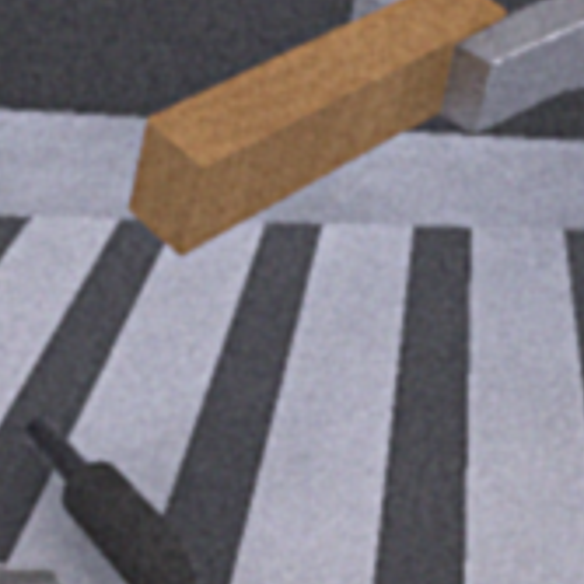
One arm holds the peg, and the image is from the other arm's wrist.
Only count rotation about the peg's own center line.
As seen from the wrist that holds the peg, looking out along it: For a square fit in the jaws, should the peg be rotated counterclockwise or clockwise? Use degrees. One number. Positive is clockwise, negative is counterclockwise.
9
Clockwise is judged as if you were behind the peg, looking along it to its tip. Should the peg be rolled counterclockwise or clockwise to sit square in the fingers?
clockwise
